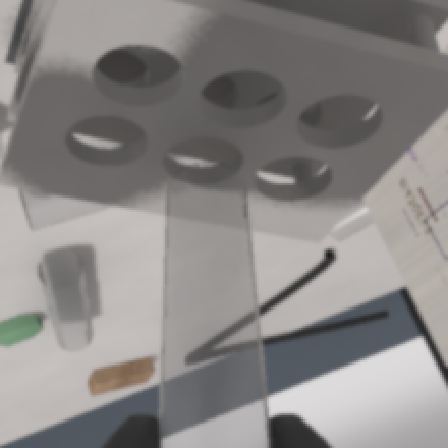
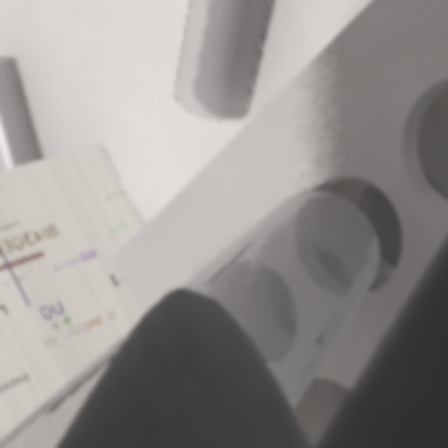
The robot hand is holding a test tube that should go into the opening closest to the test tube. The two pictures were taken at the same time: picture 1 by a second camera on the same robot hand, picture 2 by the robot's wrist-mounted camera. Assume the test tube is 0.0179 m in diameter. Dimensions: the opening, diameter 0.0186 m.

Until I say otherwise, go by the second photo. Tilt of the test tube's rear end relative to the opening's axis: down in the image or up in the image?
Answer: Down

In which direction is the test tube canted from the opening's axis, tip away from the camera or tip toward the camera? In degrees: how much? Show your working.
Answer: Tip at (320, 250)
30 mm back along its center line: (258, 321)
If it were straight, that would be at (194, 280)
The difference has a component of 45.0 px toward the camera
At about 6.74 px/mm, that's 45.0 / 6.74 = 6.7 mm
Its rear end leans asin(6.7 / 30) = 13° that way, so its tip points away from the camera
Final answer: Away, 13°

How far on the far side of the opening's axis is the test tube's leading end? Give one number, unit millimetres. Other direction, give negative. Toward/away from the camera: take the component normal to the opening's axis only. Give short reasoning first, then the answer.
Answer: The second photo: tip at (320, 250), opening at (346, 237)
The first photo: tip at (206, 191), opening at (203, 161)
Let g be the gap along the axis, d the offset away from the second photo's camera, and s the offset downward in the second photo
s ≈ 0.9 mm
In the second photo it looks 4.2 mm out along the axis: 0.49 g + 0.87 d - 0.01 s = 4.2
In the first photo it looks 6.8 mm out along the axis: 0.81 g + 0.42 d - 0.42 s = 6.8
Solving: g = 9.0 mm, d = -0.2 mm
Final answer: -0.2

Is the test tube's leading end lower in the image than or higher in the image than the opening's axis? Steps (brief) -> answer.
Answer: Tip at (320, 250), opening at (346, 237)
Gap along the axis ≈ 8.9 mm
Pushed straight in, it lands at (349, 243)
Its miss has a component of 5.9 px down in the image
Scale that way ≈ 6.56 px/mm
Offset = 5.9 / 6.56 = 0.9 mm
Final answer: Lower
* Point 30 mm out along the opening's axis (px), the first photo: (207, 278)
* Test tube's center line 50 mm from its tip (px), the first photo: (212, 371)
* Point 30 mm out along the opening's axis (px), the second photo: (234, 263)
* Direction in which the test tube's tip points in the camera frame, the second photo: [0.30, -0.36, 0.88]
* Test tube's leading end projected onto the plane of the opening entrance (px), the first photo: (205, 159)

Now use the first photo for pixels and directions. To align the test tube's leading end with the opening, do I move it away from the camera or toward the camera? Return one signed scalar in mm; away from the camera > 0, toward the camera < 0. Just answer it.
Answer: 0.8

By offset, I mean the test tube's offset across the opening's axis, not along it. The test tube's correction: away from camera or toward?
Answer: Away from the camera.
